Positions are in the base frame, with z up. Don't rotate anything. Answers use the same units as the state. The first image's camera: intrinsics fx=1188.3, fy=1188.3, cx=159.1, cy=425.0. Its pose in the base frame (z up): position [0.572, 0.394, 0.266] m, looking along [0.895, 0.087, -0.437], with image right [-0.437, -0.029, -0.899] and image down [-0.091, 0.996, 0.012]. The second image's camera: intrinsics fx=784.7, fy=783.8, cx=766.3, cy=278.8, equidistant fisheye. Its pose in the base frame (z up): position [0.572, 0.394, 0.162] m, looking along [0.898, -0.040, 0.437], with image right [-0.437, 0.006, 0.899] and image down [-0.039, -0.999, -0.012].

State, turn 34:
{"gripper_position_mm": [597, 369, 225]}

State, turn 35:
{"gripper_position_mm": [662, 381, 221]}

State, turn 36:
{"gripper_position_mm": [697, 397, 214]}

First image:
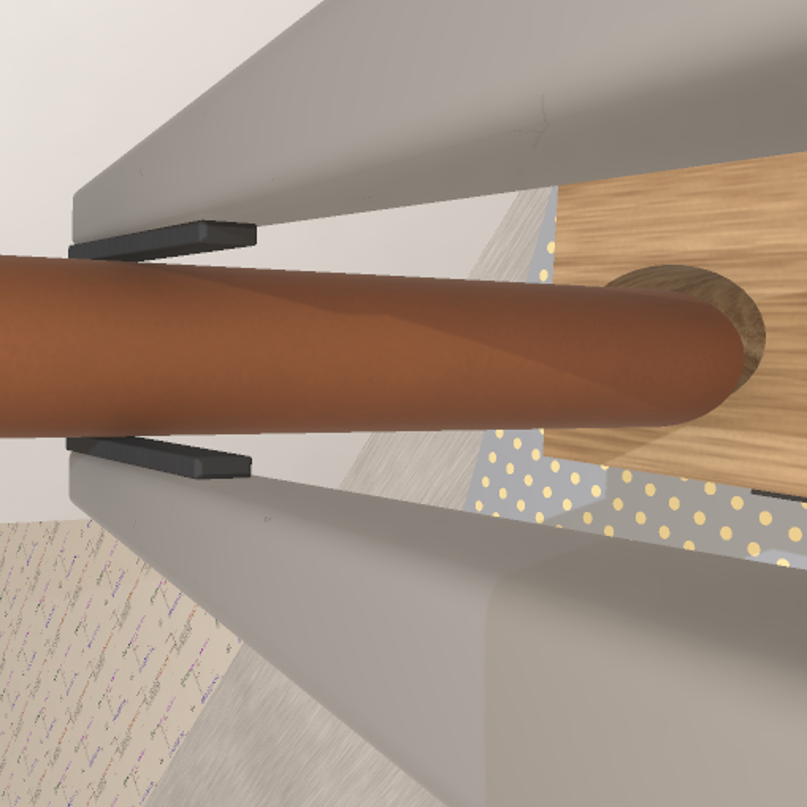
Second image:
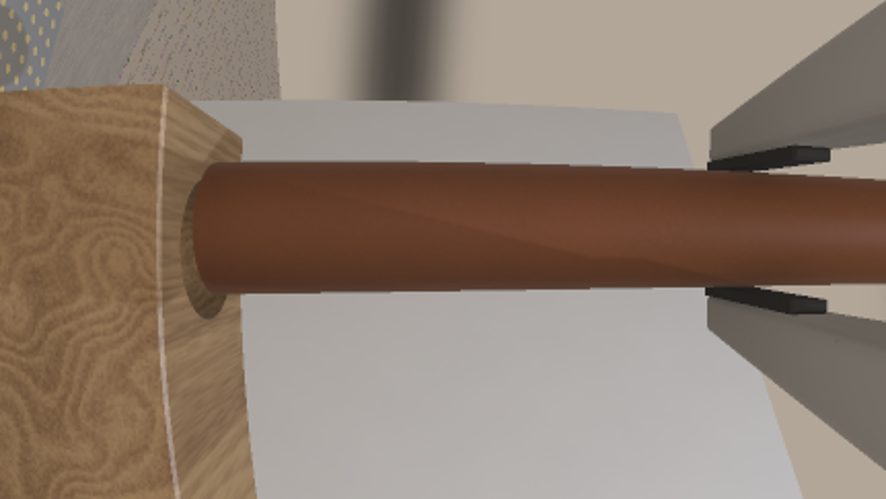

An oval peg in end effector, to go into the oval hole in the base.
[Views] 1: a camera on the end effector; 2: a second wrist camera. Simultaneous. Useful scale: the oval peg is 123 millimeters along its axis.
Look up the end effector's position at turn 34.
[597, 369, 225]
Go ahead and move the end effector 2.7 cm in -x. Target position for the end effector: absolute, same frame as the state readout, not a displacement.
[670, 397, 214]
